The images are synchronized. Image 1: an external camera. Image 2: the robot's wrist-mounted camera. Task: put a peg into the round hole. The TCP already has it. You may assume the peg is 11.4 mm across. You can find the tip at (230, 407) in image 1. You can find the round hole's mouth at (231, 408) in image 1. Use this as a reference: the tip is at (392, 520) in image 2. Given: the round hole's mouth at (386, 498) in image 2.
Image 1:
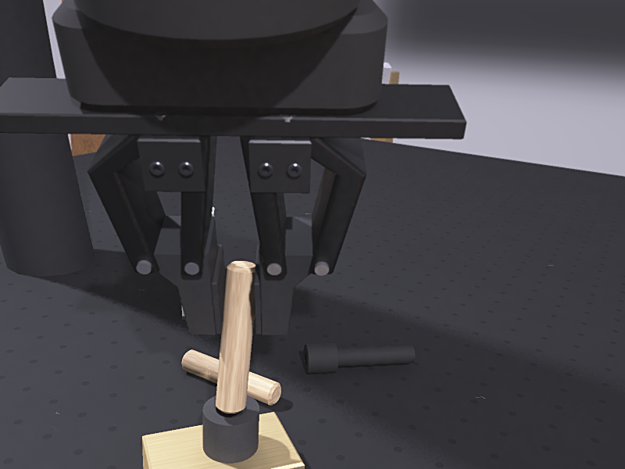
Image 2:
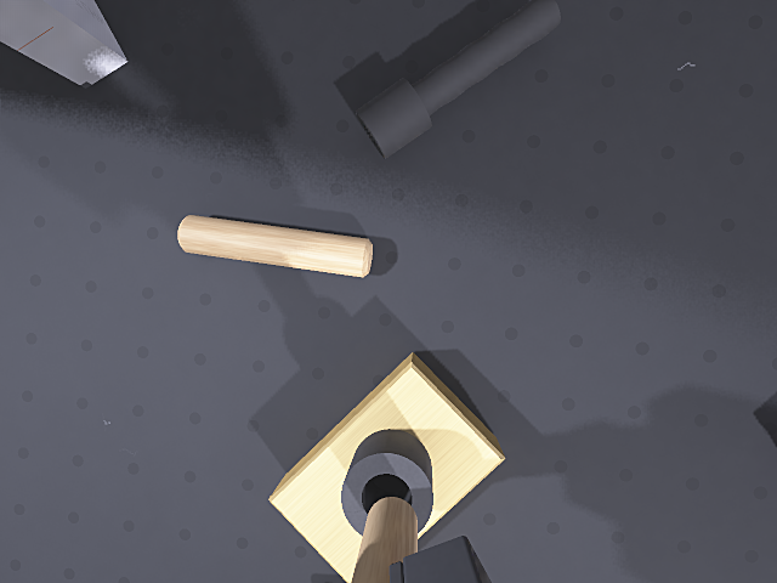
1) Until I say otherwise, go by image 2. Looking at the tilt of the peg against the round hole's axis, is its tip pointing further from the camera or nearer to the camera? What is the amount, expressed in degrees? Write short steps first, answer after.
If it were straight, the peg would be seen about 29° from end-on
It's seen about 23° from end-on
Its tail end leans 29 - 23 = 6° nearer to the camera, so its tip points further from the camera
=> further, 6 degrees

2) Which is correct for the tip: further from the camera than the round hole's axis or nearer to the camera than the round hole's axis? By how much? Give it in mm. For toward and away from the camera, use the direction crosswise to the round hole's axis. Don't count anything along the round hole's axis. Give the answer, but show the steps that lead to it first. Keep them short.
Image 2: tip at (392, 520), round hole at (386, 498)
Image 1: tip at (230, 407), round hole at (231, 408)
Let g be the gap along the axis, d the offset away from image 2's camera, and s the offset to the right in image 2
s ≈ 2.0 mm
In image 2 it looks 4.2 mm out along the axis: 0.45 g + 0.89 d - 0.02 s = 4.2
In image 1 it looks 0.3 mm out along the axis: 0.83 g - 0.45 d - 0.34 s = 0.3
Solving: g = 3.0 mm, d = 3.3 mm
=> further, 3.3 mm
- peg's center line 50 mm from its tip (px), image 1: (241, 282)
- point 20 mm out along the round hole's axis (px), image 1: (232, 362)
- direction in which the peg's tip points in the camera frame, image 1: [-0.11, 0.97, 0.23]
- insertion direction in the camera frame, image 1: [-0.06, 0.95, 0.32]
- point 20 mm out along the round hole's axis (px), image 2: (378, 549)
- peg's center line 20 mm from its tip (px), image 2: (386, 567)
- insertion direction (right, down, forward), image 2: [0.08, -0.04, 1.00]
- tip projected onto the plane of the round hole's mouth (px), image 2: (393, 513)
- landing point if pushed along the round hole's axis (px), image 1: (230, 414)

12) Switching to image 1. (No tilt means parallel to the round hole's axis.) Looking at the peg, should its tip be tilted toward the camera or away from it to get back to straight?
away

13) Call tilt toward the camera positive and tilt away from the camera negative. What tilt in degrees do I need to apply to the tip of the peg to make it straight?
-5°
